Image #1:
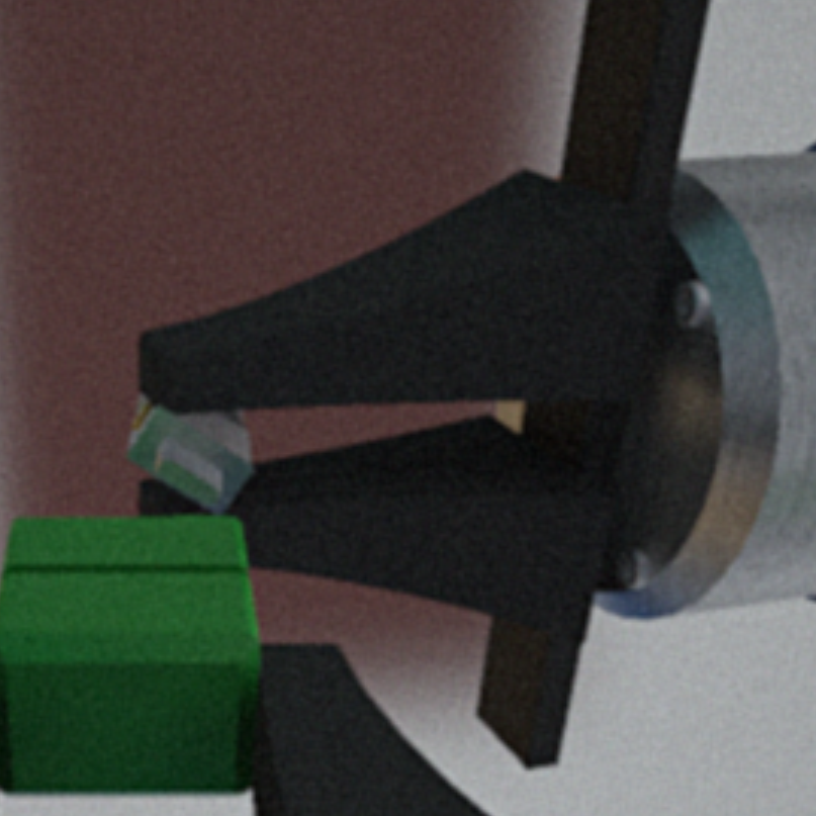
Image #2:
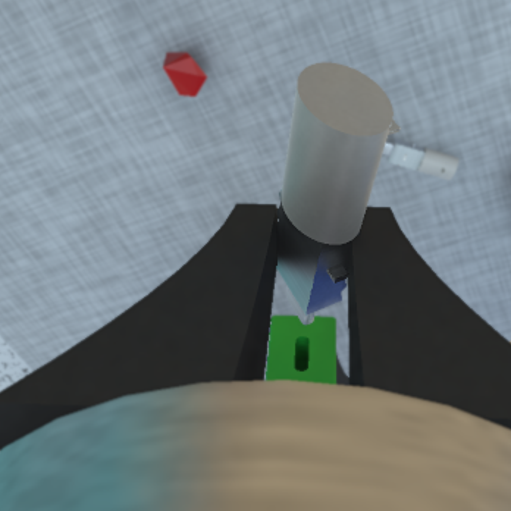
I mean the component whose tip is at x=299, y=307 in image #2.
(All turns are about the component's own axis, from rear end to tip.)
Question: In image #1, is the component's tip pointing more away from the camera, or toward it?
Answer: Toward
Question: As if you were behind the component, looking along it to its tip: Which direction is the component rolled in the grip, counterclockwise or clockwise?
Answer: Counterclockwise
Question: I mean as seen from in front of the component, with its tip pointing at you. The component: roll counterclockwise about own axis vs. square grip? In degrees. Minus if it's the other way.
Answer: -31
